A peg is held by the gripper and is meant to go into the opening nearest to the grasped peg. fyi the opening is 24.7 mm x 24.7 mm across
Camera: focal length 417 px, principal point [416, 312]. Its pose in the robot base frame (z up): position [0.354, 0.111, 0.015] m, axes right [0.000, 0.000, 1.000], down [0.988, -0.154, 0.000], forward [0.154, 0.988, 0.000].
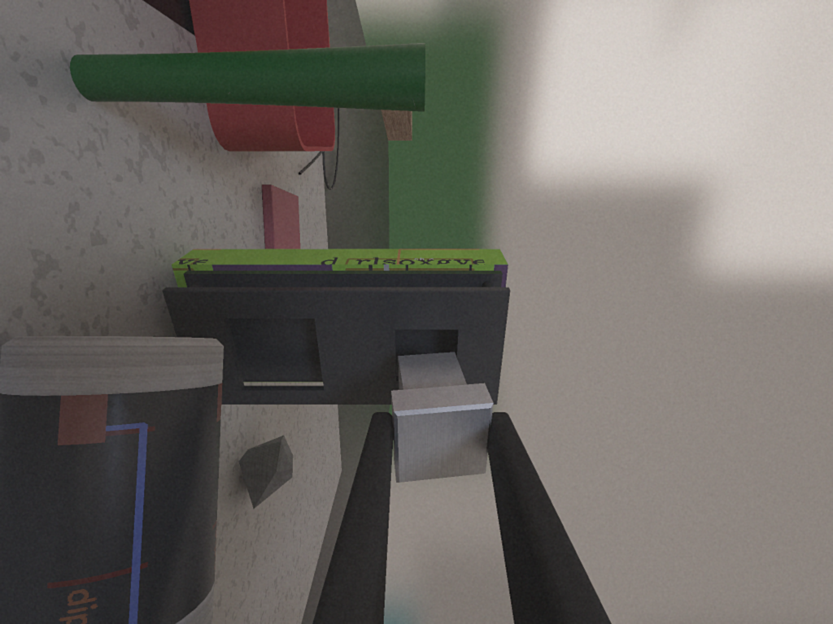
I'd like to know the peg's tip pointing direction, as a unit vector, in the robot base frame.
[-0.32, 0.94, -0.13]
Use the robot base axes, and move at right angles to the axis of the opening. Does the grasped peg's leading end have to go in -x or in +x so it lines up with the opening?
-x
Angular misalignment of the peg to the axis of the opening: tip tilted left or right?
left
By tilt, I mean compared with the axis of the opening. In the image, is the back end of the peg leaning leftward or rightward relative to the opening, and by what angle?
Rightward, 7.3°
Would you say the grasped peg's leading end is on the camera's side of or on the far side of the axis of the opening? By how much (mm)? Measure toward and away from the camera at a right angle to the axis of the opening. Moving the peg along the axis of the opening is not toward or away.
5.3 mm to the far side
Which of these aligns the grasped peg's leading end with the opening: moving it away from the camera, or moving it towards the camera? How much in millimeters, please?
5.3 mm towards
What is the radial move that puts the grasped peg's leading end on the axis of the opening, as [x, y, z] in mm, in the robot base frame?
[-5.0, -1.7, 0.1]
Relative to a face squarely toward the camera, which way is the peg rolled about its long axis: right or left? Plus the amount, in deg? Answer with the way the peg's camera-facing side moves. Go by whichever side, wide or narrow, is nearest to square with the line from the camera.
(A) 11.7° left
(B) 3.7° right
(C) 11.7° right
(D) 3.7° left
C
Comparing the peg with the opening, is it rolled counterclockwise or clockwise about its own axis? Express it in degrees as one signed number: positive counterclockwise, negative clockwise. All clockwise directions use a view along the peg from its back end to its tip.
0.0
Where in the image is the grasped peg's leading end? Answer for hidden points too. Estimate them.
[426, 376]
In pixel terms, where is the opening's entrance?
[426, 356]
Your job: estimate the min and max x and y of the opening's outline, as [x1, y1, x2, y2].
[394, 329, 458, 380]
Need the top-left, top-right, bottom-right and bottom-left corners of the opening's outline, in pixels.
[394, 329], [458, 329], [455, 380], [396, 380]
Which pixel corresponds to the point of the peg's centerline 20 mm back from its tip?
[434, 410]
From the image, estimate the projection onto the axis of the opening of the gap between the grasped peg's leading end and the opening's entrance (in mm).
6.4
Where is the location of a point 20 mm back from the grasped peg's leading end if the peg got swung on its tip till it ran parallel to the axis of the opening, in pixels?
[427, 411]
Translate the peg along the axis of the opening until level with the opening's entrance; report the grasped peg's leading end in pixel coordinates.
[425, 367]
